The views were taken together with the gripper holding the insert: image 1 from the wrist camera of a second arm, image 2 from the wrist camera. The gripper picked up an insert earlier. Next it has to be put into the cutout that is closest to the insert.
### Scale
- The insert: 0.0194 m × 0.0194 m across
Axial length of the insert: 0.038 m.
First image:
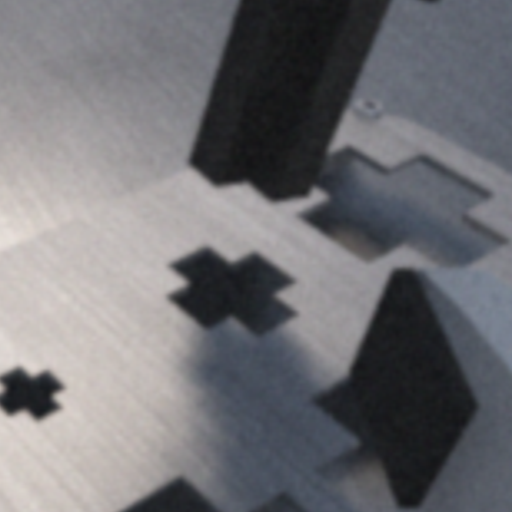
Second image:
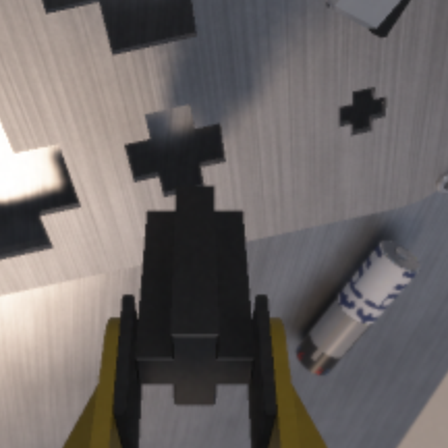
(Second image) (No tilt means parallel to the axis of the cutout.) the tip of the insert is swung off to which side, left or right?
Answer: right

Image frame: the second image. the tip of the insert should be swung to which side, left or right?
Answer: left

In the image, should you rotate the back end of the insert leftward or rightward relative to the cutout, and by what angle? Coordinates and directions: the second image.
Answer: Rightward, 9°

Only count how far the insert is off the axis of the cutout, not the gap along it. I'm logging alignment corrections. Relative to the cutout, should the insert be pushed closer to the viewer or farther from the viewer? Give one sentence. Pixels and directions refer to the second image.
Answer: It should be pushed closer to the viewer.

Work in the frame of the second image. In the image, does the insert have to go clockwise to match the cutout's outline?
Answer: No.
